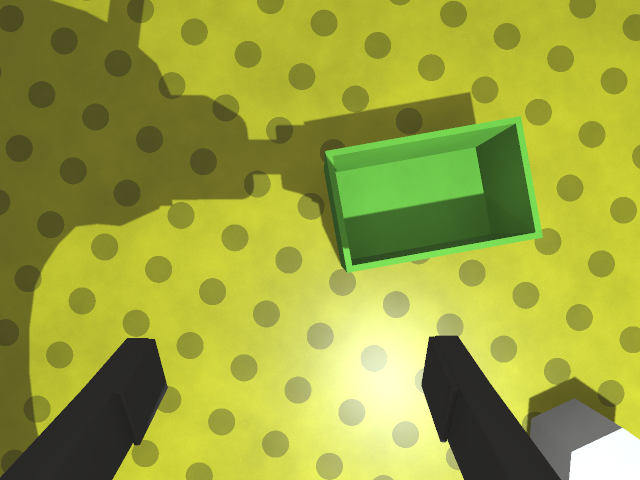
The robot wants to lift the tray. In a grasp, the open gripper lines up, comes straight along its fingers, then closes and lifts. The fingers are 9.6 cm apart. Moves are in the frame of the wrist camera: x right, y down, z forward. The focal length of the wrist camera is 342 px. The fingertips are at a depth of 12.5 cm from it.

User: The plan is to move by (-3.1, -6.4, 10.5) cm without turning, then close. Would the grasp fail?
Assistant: Yes.
